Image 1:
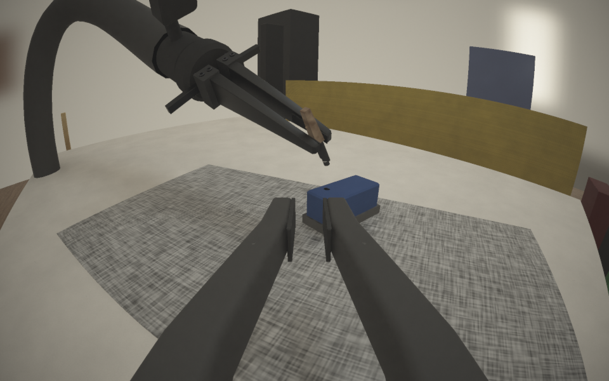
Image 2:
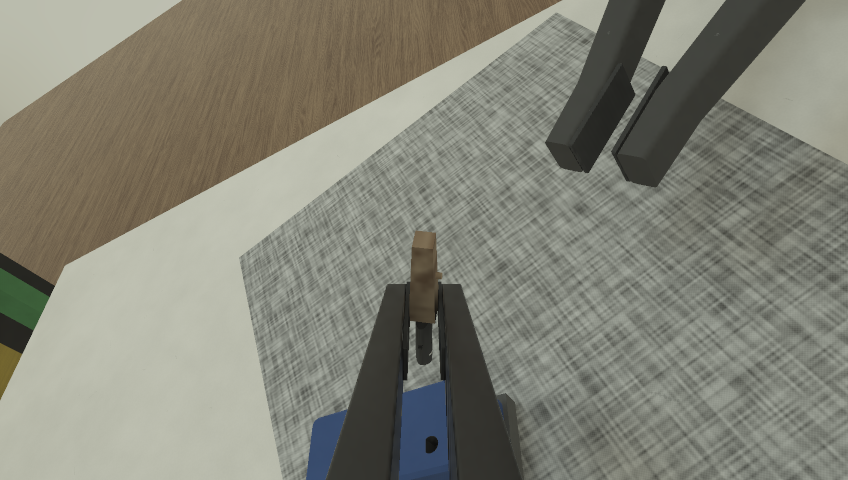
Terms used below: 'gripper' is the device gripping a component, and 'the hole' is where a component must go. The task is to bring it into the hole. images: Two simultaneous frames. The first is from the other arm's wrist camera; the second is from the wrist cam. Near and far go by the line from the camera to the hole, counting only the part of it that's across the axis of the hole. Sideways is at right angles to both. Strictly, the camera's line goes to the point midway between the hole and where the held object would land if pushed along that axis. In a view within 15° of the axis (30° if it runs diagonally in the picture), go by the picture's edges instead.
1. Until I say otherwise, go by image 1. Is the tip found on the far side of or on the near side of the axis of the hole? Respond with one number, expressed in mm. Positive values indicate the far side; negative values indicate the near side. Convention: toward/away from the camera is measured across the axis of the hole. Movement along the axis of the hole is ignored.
-18

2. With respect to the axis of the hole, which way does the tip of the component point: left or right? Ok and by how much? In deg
Right, 19 deg

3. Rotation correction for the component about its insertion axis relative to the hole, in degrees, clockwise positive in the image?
-8

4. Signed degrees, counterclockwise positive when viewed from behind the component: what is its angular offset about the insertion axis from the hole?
-8

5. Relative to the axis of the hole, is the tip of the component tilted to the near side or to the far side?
Far side

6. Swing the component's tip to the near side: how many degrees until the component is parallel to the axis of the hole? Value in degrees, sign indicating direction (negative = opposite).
24
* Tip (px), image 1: (327, 164)
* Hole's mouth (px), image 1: (326, 188)
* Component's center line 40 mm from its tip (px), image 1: (308, 119)
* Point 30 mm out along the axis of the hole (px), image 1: (328, 154)
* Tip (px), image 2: (424, 358)
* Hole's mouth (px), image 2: (430, 444)
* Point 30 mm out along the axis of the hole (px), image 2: (376, 403)
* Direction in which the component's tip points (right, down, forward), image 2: [0.00, 0.70, 0.71]
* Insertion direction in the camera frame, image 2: [0.50, 0.58, 0.64]
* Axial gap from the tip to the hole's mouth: 27 mm
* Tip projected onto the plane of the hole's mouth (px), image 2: (467, 398)
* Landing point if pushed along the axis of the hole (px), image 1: (325, 197)
